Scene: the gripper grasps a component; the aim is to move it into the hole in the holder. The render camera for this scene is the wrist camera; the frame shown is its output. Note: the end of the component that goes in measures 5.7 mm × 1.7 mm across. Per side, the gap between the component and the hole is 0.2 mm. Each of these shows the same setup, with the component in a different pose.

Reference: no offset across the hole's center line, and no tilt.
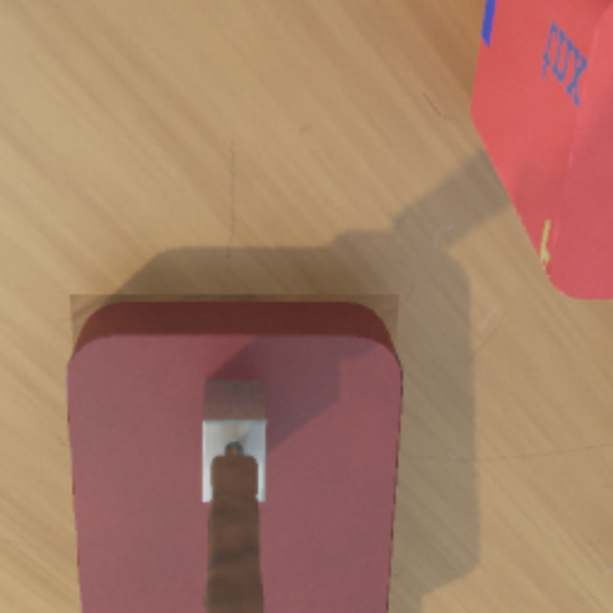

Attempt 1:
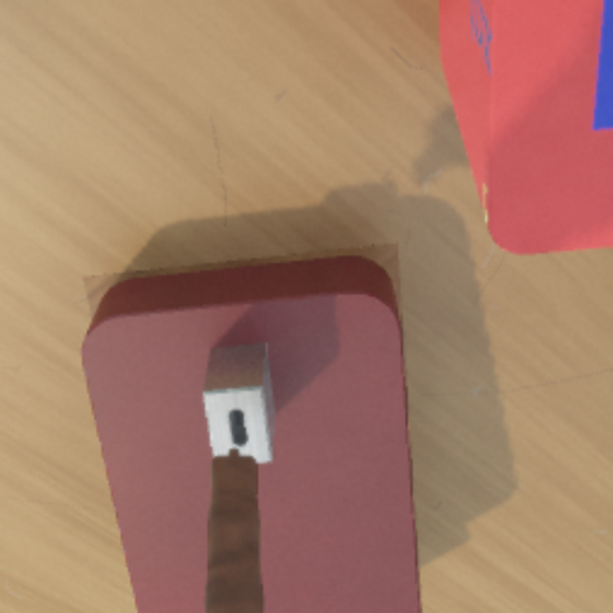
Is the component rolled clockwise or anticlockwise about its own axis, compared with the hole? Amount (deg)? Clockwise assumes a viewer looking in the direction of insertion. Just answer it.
clockwise, 8 degrees
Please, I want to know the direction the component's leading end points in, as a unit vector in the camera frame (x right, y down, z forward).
[0.00, -0.41, 0.91]
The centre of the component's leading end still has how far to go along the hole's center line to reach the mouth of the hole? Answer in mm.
9.9 mm

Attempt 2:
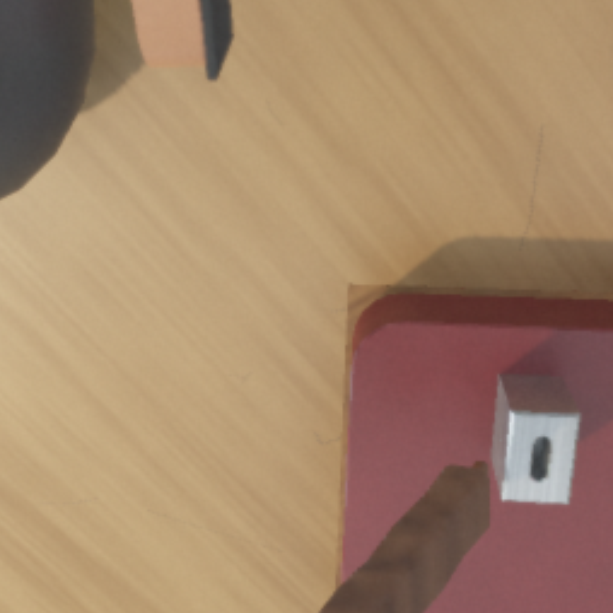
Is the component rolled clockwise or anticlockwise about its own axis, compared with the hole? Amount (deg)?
anticlockwise, 5 degrees
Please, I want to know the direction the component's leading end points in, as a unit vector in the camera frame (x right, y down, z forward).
[0.51, -0.38, 0.77]
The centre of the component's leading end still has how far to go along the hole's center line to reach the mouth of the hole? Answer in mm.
0.5 mm

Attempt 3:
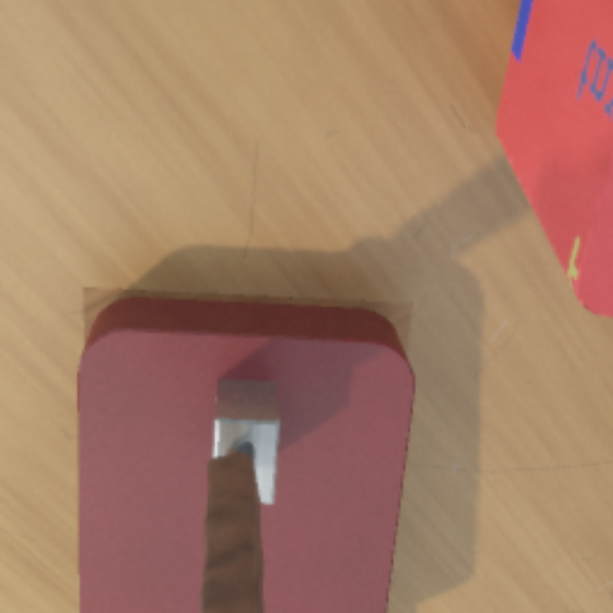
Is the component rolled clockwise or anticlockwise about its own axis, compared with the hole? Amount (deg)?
anticlockwise, 13 degrees
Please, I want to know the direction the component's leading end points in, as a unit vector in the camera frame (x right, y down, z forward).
[0.00, -0.41, 0.91]
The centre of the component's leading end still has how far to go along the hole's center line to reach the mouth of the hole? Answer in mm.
0.1 mm

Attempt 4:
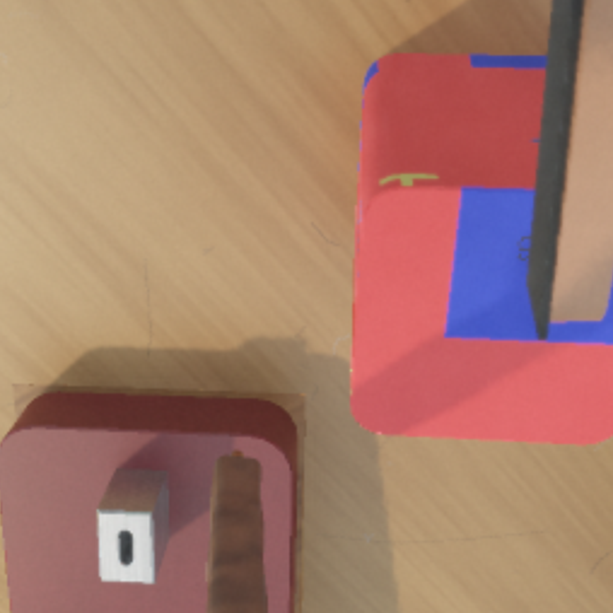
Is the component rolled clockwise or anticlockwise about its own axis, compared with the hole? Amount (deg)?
clockwise, 7 degrees
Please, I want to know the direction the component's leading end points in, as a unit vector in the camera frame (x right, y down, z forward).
[0.00, -0.40, 0.92]
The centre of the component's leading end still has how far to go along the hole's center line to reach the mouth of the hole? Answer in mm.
10.4 mm

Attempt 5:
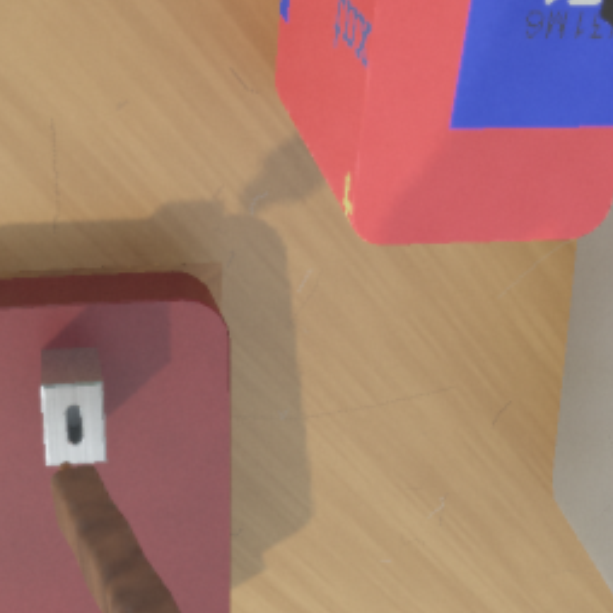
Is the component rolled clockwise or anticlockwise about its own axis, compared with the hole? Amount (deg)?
anticlockwise, 5 degrees
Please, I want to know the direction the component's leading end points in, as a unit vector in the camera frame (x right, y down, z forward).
[-0.35, -0.37, 0.86]
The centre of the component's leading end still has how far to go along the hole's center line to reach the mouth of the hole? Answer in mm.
11.3 mm

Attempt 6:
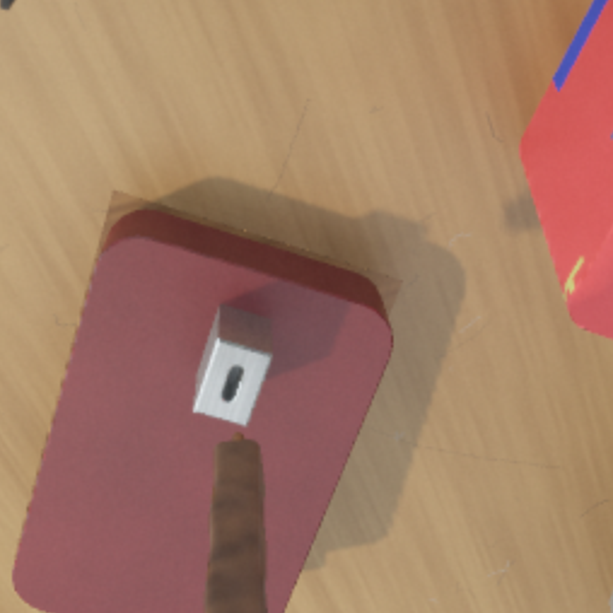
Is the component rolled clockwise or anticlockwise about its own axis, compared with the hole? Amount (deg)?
anticlockwise, 24 degrees
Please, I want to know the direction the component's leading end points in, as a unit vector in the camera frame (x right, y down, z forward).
[0.01, -0.45, 0.89]
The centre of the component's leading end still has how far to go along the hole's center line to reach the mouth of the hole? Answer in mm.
18.3 mm

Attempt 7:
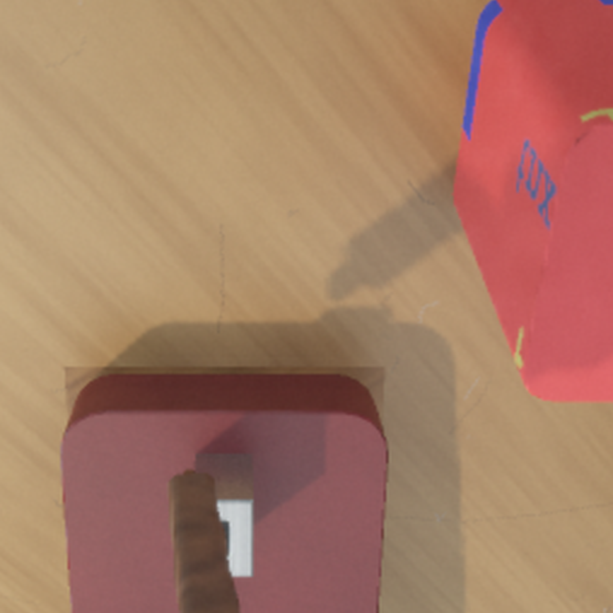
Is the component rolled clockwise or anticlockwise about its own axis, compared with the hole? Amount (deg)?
0 degrees
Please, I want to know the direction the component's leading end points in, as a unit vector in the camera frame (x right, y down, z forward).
[-0.10, -0.35, 0.93]
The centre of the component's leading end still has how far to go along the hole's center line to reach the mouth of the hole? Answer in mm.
0.3 mm
